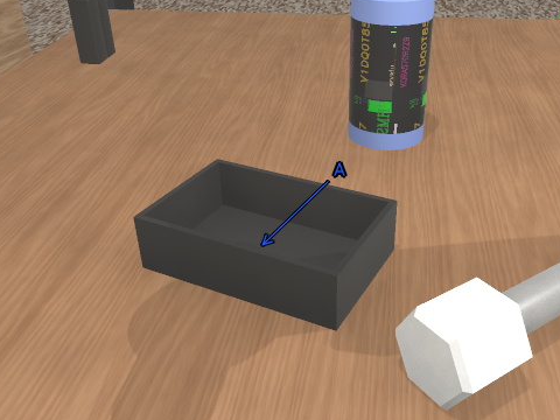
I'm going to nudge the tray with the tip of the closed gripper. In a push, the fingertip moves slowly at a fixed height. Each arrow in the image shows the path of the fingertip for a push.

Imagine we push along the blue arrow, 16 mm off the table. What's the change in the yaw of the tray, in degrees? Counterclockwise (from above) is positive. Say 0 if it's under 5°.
0
